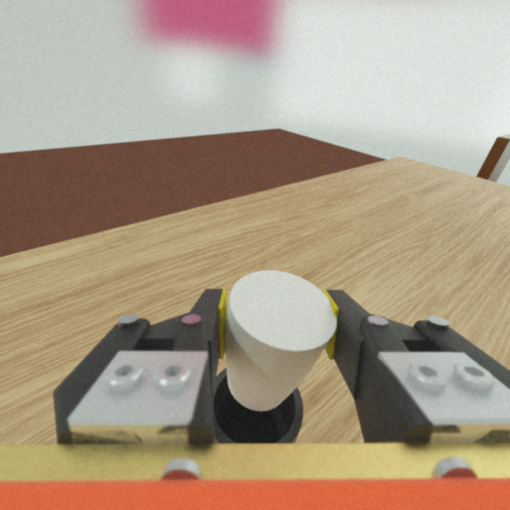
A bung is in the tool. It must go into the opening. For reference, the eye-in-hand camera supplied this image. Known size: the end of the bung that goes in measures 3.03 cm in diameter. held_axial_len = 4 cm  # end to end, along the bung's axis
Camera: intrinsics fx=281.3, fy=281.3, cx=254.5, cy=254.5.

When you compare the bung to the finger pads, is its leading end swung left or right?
Left

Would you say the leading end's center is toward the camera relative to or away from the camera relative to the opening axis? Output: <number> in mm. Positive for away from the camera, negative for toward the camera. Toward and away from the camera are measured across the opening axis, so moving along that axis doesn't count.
4.6

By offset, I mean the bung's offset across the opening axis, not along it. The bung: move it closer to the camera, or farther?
Closer
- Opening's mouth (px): (254, 401)
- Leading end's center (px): (257, 379)
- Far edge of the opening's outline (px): (259, 365)
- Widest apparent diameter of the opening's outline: 84 px
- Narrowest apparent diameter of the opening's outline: 80 px
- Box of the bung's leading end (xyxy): [228, 353, 287, 410]
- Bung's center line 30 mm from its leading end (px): (276, 326)
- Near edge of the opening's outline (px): (248, 447)
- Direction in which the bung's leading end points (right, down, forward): [-0.19, 0.81, 0.56]
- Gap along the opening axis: 6.8 mm
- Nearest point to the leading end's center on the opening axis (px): (256, 391)
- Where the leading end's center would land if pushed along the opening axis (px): (256, 390)
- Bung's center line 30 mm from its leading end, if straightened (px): (265, 325)
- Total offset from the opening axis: 4.6 mm
